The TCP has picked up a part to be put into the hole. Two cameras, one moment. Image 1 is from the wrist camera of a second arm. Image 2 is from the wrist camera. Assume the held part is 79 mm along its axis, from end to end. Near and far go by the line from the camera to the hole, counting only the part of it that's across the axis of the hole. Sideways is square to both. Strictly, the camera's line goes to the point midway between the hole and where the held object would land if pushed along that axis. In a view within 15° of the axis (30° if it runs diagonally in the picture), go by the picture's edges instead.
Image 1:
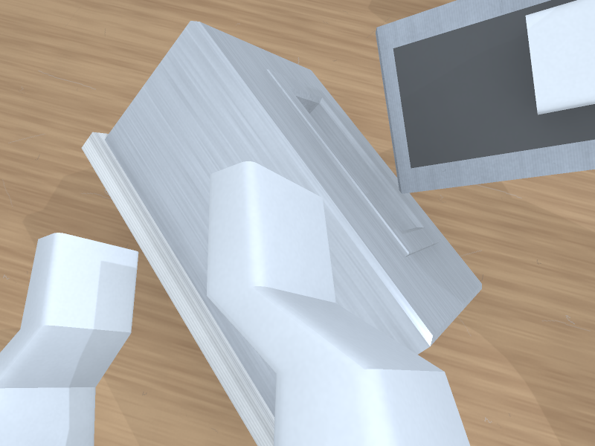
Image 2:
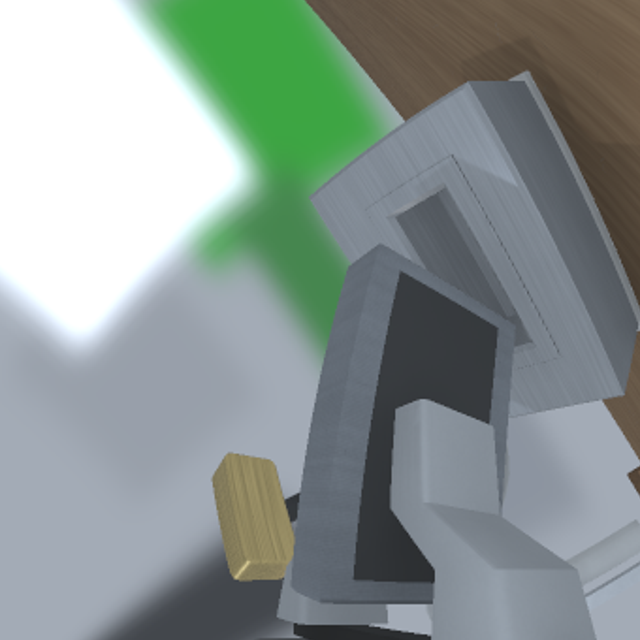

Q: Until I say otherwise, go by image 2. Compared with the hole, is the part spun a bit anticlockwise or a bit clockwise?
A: anticlockwise
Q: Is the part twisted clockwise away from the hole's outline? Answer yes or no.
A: No
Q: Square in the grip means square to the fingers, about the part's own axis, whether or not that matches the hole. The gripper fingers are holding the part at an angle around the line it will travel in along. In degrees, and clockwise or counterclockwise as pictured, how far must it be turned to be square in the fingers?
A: 1.9 degrees, clockwise
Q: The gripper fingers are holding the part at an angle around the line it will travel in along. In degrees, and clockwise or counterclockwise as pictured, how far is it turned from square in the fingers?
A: 1.9 degrees, counterclockwise
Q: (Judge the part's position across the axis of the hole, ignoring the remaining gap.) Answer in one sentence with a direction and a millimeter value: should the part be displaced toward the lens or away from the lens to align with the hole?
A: It should be displaced 4 mm away from the lens.
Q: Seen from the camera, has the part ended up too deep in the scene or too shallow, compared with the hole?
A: Too shallow
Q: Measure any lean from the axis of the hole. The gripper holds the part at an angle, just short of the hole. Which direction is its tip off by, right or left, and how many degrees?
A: Left, 29.3 degrees
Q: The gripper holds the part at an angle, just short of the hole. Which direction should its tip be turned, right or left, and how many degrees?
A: Right, 29.3 degrees
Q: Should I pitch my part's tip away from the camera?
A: Yes.
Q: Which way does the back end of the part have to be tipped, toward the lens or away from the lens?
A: Toward the lens
